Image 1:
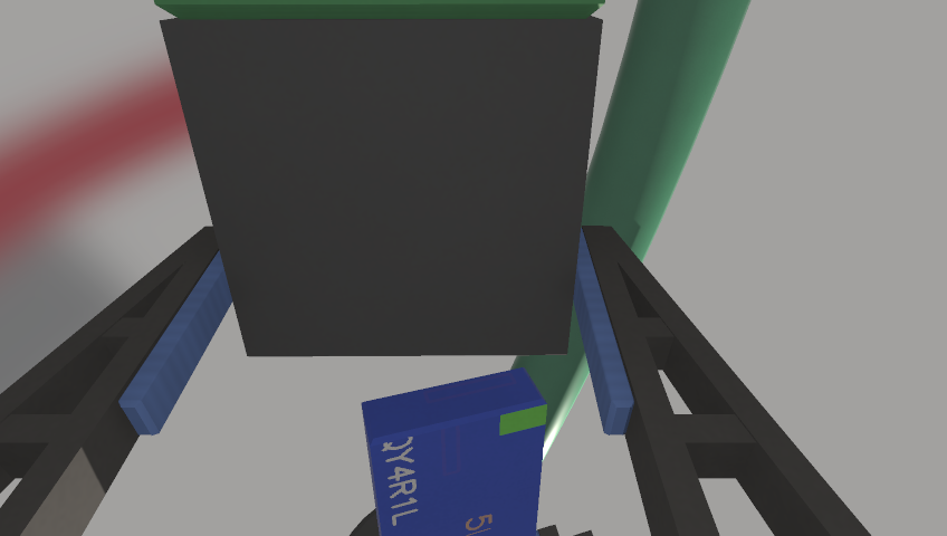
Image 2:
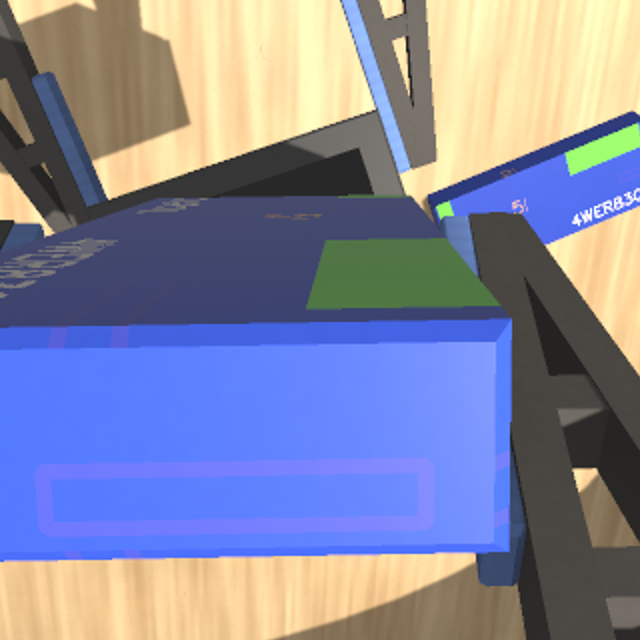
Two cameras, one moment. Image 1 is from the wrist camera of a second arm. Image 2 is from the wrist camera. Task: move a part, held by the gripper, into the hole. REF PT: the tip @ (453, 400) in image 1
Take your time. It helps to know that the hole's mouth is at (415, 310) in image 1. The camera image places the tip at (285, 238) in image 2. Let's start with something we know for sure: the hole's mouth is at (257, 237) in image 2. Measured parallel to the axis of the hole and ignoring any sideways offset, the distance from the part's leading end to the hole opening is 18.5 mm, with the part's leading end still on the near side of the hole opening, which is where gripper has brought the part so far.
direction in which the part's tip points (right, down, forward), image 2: [-0.01, -0.18, 0.98]
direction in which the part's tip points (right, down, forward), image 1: [0.00, -0.87, -0.49]
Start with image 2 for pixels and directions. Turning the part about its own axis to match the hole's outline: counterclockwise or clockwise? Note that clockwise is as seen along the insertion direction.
counterclockwise
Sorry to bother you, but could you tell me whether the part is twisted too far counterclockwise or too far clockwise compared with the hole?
Clockwise
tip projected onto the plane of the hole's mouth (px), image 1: (451, 310)
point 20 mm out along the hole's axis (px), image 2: (240, 255)
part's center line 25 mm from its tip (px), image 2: (266, 267)
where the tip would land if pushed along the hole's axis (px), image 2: (295, 223)
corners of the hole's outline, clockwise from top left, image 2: (122, 226), (358, 147), (392, 247), (159, 324)
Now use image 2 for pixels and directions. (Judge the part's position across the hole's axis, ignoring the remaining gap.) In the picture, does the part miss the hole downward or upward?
It misses upward in the picture.
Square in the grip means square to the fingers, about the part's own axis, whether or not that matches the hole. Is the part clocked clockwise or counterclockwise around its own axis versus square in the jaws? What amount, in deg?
0°
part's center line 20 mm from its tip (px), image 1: (455, 478)
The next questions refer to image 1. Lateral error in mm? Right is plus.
6 mm
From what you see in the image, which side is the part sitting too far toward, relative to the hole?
The right
